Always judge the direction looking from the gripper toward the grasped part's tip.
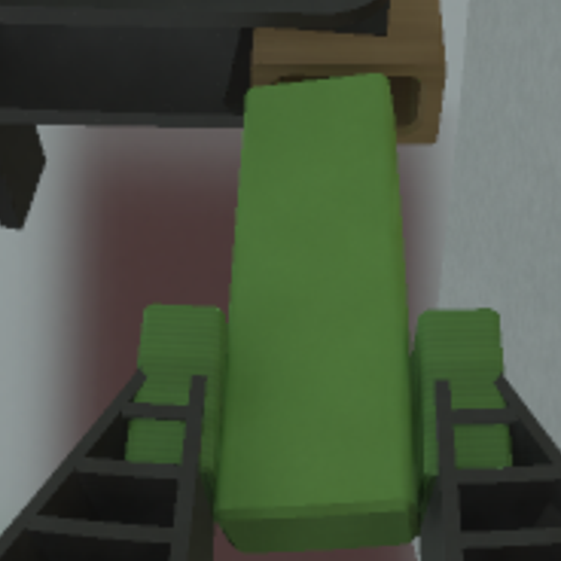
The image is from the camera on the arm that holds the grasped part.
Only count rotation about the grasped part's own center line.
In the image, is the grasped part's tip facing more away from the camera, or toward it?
away
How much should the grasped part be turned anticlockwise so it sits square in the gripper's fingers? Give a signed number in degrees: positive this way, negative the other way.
-9
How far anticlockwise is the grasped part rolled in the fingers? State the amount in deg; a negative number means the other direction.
+9
